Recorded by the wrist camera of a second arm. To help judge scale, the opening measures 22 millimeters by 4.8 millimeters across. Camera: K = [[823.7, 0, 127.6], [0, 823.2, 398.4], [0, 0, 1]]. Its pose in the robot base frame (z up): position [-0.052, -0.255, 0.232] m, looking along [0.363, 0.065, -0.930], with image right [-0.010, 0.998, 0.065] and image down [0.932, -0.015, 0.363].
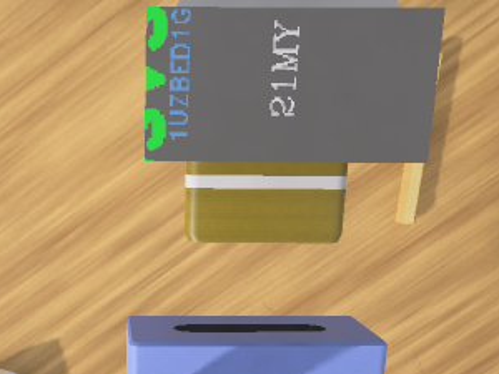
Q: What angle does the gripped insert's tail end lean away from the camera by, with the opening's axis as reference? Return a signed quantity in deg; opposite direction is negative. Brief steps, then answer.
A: If it were straight, the gripped insert would be seen about 83° from end-on
It's seen about 83° from end-on
Its tail end leans 83 - 83 = 0°
=> 0

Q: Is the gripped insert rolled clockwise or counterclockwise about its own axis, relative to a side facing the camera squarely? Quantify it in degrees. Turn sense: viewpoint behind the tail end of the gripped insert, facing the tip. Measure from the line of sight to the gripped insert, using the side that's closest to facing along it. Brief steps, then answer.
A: Across its tip, its midline runs from (189, 240) to (335, 241)
Square to the camera, that would run from (190, 239) to (336, 243)
So it's rolled about 8° counterclockwise
=> Counterclockwise, 8°

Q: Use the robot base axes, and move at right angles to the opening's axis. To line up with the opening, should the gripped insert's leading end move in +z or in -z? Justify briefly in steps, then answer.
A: Move right ≈ -1.1 mm, along [-0.01, 0.98, 0.22]
Move away from the camera ≈ 5.5 mm, along [0.06, 0.22, -0.97]
z: -1.1 × 0.22 + 5.5 × -0.97 = -5.6 mm
=> -z

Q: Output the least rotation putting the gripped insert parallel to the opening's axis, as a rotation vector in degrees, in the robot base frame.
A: [0, 0, 0]

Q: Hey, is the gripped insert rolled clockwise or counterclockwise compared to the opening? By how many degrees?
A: Clockwise, 3°

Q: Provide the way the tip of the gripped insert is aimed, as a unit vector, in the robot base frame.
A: [1.00, 0.00, 0.06]

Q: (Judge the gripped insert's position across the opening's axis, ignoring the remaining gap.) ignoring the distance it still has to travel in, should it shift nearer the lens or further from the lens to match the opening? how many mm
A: further from the lens, 5.5 mm

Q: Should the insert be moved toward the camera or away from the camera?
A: away from the camera

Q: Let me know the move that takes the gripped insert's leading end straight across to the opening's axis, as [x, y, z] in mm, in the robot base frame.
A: [0.3, 0.1, -5.6]

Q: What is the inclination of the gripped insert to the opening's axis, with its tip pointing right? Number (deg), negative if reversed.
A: 0

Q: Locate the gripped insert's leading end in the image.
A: (262, 241)

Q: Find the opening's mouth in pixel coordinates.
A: (249, 328)

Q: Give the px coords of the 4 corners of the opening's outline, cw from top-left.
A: (173, 324), (319, 324), (328, 331), (176, 332)

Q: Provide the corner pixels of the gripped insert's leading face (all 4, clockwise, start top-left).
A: (189, 238), (332, 240), (338, 243), (190, 242)

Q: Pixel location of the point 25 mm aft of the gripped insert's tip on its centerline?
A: (273, 36)

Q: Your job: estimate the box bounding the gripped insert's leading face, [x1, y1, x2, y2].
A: [189, 238, 338, 243]

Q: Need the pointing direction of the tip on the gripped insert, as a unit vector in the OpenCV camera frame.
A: [-0.01, 0.95, 0.31]

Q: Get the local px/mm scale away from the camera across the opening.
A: 1.6

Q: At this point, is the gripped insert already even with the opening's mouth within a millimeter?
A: No

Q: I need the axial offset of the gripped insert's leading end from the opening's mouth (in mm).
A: 13.1 mm

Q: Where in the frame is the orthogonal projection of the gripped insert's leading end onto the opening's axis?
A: (254, 236)

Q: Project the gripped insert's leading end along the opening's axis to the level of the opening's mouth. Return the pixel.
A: (257, 337)
